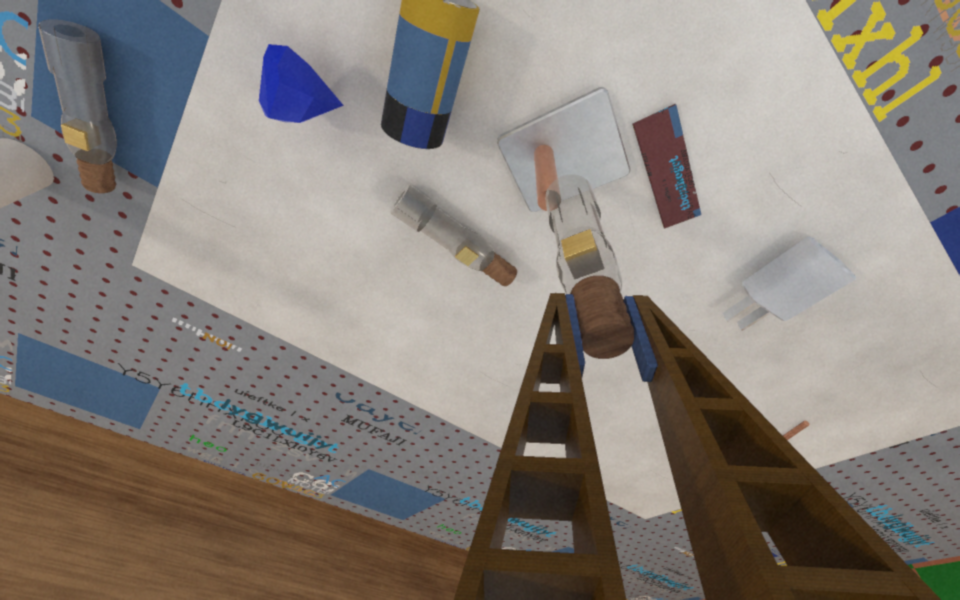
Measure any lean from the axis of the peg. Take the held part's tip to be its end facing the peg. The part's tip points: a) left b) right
a

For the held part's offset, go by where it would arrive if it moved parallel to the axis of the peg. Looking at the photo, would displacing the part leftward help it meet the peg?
Yes

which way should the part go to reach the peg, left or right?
left

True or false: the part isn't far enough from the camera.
True
